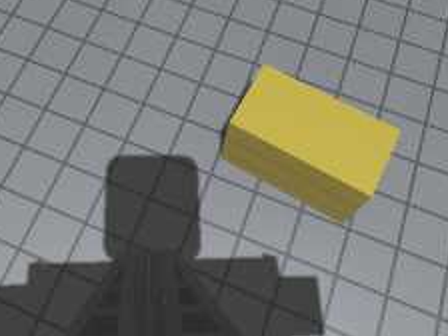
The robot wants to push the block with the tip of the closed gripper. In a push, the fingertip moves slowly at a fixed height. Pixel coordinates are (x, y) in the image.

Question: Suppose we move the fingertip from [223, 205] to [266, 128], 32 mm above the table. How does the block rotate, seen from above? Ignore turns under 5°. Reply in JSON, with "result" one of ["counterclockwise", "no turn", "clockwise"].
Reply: {"result": "clockwise"}
